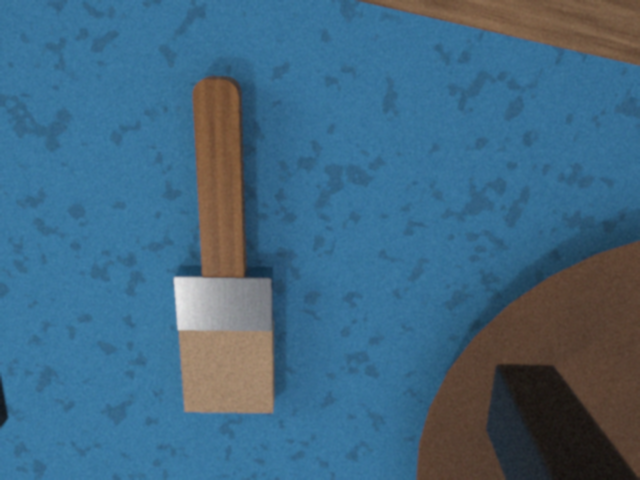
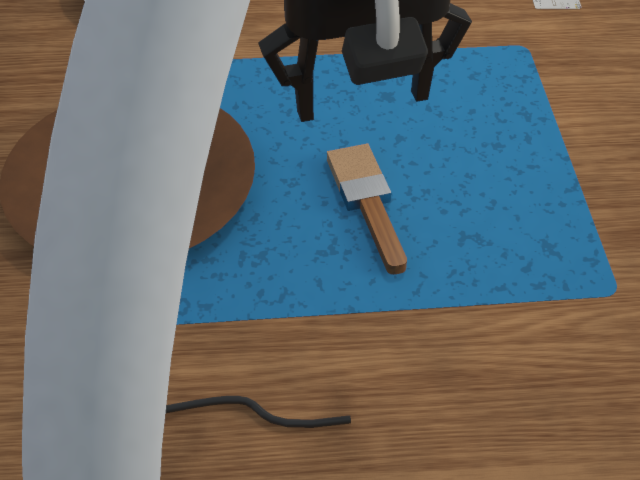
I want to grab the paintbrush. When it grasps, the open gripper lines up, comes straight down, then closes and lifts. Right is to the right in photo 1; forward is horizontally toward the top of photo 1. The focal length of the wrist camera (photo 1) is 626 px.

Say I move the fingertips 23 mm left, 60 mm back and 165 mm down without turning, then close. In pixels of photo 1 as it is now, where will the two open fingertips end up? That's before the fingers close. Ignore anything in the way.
(150, 286) and (330, 291)

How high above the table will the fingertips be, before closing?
10 mm

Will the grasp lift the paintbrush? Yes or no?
Yes
